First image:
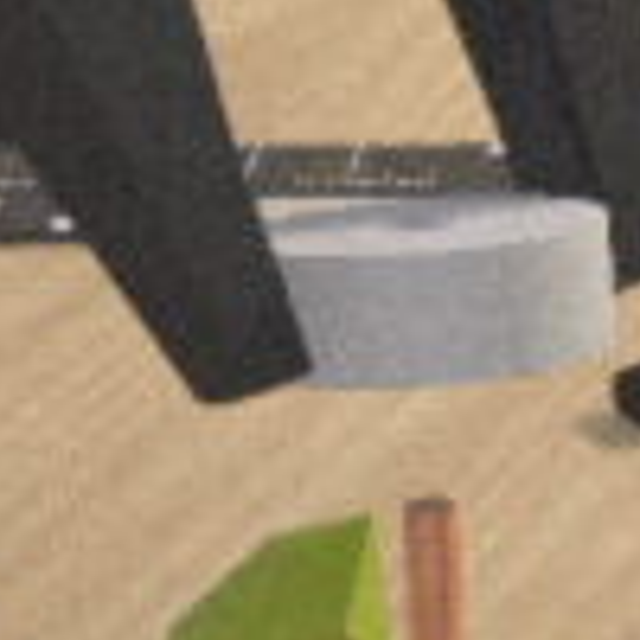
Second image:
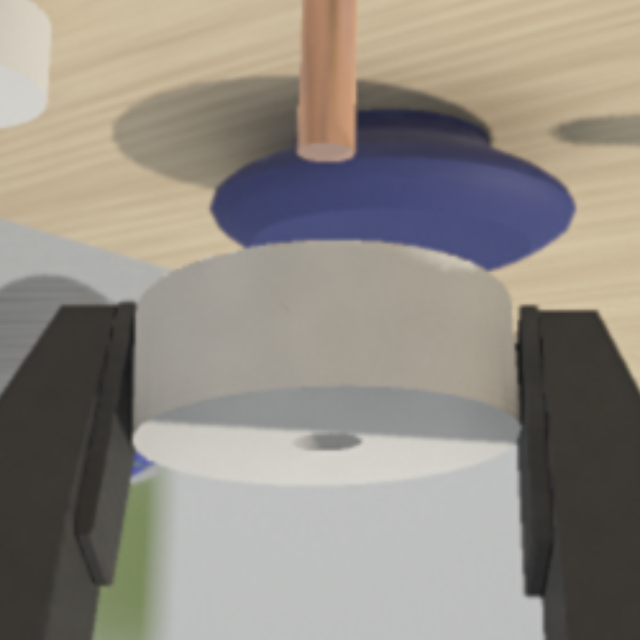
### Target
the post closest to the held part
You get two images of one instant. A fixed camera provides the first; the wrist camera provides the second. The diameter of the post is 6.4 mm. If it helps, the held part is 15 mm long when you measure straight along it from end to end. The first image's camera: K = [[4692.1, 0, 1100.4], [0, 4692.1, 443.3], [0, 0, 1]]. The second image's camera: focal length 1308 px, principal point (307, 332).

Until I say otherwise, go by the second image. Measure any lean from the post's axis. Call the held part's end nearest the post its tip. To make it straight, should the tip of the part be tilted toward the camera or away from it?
The tip should be tilted 8° toward the camera.

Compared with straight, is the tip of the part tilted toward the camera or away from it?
The tip is tilted 8° away from the camera.

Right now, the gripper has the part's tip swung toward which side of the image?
Left

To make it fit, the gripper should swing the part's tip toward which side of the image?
Right

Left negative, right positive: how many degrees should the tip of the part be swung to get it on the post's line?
3°
